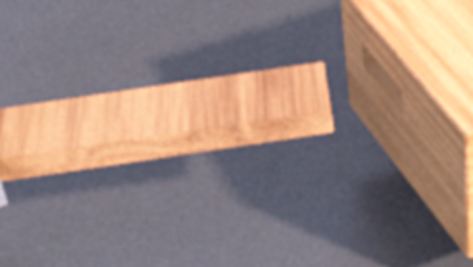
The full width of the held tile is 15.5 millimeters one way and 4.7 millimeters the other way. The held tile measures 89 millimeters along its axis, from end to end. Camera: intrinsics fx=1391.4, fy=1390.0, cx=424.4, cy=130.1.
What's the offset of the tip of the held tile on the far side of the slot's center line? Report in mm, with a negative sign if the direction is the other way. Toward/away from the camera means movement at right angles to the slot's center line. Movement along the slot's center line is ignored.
0.1

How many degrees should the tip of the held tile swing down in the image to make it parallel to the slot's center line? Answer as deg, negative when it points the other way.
-10

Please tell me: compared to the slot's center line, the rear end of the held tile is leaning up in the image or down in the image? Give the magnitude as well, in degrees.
Up, 10°

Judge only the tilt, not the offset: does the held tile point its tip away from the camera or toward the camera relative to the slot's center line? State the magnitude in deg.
Toward, 16°
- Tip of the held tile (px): x=328, y=96
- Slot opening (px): x=382, y=78
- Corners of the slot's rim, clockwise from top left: x=361, y=42, x=401, y=90, x=403, y=115, x=363, y=67
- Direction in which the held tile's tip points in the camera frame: [0.99, -0.15, 0.06]
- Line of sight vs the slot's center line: 71°
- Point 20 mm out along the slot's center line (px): x=279, y=112
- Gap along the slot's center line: 10.6 mm
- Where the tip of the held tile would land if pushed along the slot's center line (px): x=382, y=78
